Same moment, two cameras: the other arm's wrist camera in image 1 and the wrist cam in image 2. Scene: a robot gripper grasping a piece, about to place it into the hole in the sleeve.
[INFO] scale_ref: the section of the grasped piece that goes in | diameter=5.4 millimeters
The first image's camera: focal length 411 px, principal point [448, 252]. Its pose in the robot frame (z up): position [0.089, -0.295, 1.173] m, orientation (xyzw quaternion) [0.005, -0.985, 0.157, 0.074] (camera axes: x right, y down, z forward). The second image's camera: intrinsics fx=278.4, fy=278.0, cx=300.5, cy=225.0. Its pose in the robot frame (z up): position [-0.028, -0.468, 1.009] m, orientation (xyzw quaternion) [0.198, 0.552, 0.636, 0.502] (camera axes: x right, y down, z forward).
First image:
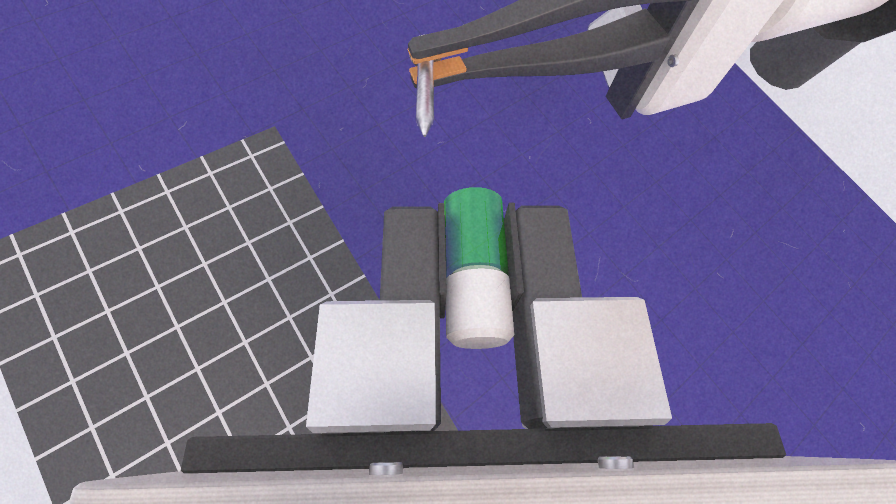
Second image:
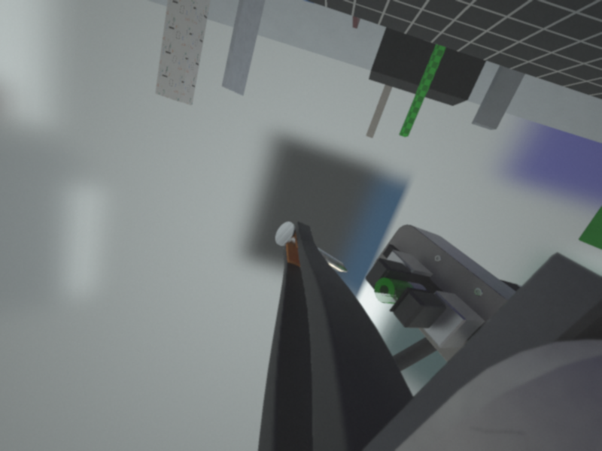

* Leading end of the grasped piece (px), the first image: [424, 135]
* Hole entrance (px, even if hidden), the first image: [472, 203]
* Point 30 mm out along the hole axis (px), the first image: [467, 112]
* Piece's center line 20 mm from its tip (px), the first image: [425, 98]
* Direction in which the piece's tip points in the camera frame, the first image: [0.03, 0.75, -0.66]
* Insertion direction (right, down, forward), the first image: [0.02, 0.91, -0.42]
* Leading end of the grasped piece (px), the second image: [347, 271]
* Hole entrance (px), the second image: [384, 290]
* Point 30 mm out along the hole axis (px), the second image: [347, 285]
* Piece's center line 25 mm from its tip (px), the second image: [321, 255]
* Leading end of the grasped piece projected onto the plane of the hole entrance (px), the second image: [372, 276]
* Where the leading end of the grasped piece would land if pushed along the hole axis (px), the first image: [424, 205]
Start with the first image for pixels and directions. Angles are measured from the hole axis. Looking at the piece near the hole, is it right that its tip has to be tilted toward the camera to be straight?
No
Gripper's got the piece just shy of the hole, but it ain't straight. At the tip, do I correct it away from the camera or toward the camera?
Away
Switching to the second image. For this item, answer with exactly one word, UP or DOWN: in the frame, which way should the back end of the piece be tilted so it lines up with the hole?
DOWN
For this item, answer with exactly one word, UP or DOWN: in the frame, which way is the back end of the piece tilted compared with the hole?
UP
